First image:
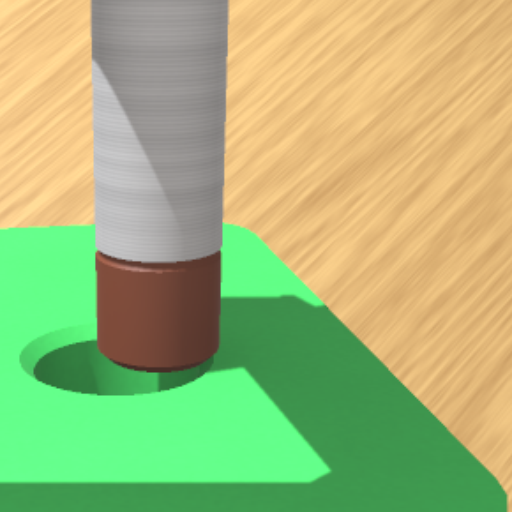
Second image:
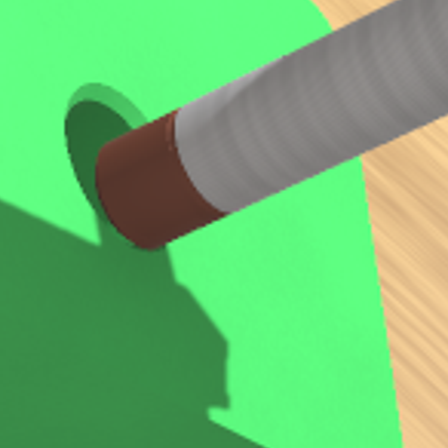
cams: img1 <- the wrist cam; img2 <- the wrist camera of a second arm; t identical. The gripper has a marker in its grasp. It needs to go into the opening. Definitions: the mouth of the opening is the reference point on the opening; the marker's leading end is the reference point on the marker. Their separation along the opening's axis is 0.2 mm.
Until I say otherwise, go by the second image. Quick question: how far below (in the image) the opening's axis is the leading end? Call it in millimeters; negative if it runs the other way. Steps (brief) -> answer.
Leading end at (125, 198), opening at (123, 166)
Gap along the axis ≈ 0.2 mm
Pushed straight in, it lands at (124, 199)
Its miss has a component of 29.7 px toward the bottom of the picture
Scale that way ≈ 8.99 px/mm
Offset = 29.7 / 8.99 = 3.3 mm
So: 3.3
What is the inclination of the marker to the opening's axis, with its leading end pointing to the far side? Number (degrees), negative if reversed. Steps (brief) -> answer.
Leading end at (125, 198)
30 mm back along its center line: (348, 92)
If it were straight, that would be at (348, 93)
The difference has a component of 1.1 px to the far side
At about 4.09 px/mm, that's 1.1 / 4.09 = 0.3 mm
Its tail end leans asin(0.3 / 30) = 1° that way, so its leading end points to the near side
So: -1
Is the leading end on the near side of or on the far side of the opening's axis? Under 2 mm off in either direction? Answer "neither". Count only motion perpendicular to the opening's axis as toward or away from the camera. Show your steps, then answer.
The second image: leading end at (125, 198), opening at (123, 166)
The first image: leading end at (158, 352), opening at (116, 355)
Let g be the gap along the axis, d the offset away from the second image's camera, and s the offset downward in the second image
s ≈ 3.3 mm
In the second image it looks -1.3 mm out along the axis: 0.86 g + 0.51 d = -1.3
In the first image it looks 4.4 mm across the axis (right is positive): -0.72 d + 0.7 s = 4.4
Solving: g = 0.2 mm, d = -2.9 mm
So: Near side
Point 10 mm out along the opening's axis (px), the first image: (116, 265)
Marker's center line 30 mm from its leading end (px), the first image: (159, 60)
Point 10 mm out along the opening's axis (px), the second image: (193, 132)
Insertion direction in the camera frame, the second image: [-0.74, 0.41, 0.53]
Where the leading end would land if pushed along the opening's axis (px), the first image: (158, 354)
